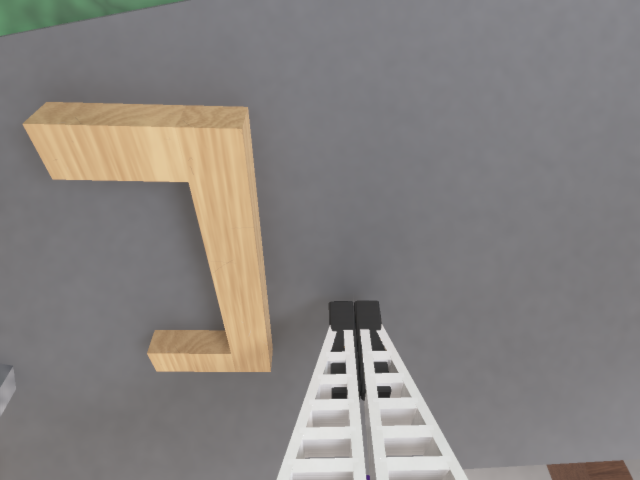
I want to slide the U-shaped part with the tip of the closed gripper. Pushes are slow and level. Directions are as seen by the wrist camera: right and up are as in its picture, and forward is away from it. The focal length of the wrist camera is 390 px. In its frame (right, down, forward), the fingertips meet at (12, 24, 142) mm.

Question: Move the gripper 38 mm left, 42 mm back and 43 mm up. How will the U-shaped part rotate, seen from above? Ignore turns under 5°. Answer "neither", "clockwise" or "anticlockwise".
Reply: anticlockwise
